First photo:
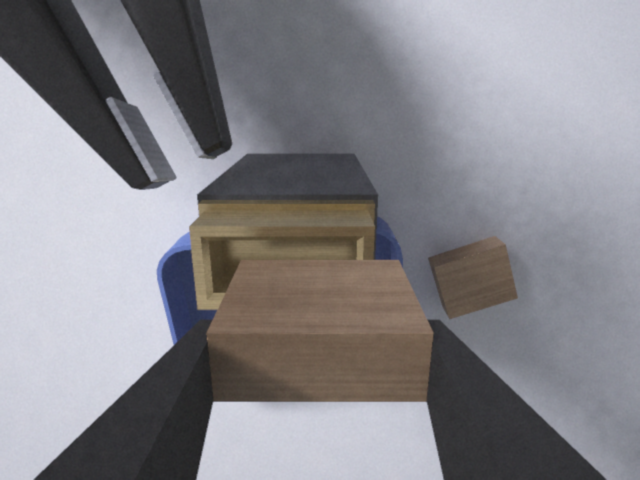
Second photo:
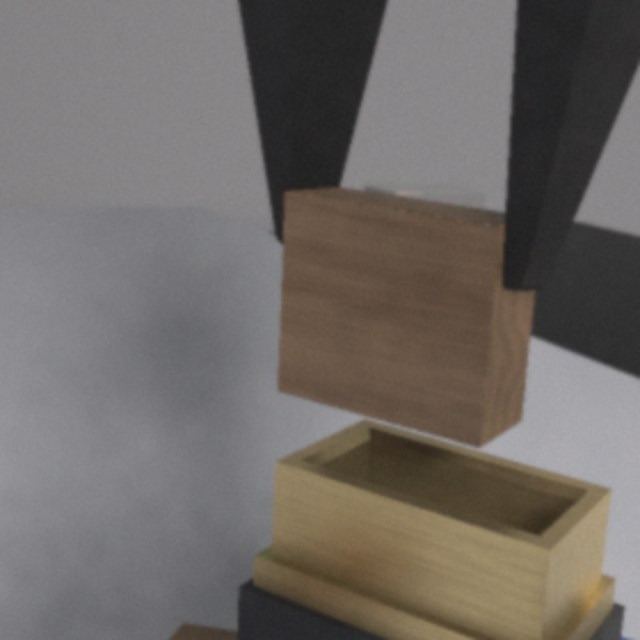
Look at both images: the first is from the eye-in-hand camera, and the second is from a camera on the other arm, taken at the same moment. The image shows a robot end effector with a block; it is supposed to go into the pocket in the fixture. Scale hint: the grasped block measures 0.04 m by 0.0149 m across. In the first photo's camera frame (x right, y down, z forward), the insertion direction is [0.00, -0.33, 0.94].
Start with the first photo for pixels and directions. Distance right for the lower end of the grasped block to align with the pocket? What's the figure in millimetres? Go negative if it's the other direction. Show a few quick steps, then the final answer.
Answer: Leading end at (320, 286), pocket at (283, 269)
Gap along the axis ≈ 9.5 mm
Pushed straight in, it lands at (320, 271)
Its miss has a component of 36.8 px right
Scale that way ≈ 3.56 px/mm
Offset = 36.8 / 3.56 = 10.3 mm
=> -10.3
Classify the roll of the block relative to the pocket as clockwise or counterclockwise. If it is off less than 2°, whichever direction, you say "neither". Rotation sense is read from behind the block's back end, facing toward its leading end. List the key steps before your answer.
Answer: Across its leading end, its midline runs from (243, 286) to (396, 286)
Matched to the pocket, that would run from (243, 286) to (396, 286)
So it's rolled about 0°
=> neither
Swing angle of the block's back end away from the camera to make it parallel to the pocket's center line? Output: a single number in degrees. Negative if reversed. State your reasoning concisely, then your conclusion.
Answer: If it were straight, the block would be seen about 25° from end-on
It's seen about 25° from end-on
Its back end leans 25 - 25 = 0°
=> 0
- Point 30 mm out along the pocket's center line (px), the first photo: (271, 325)
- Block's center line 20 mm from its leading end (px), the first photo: (320, 326)
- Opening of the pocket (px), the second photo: (444, 475)
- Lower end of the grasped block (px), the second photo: (398, 406)
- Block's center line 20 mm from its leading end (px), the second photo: (405, 292)
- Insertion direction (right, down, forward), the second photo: [-0.09, 0.98, 0.19]
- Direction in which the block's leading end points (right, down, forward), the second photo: [-0.09, 0.98, 0.19]
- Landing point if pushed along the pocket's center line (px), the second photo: (394, 458)
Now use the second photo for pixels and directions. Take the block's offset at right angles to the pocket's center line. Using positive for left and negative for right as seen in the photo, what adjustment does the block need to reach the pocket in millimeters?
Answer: -8.5 mm
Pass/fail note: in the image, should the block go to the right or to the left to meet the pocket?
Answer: To the right
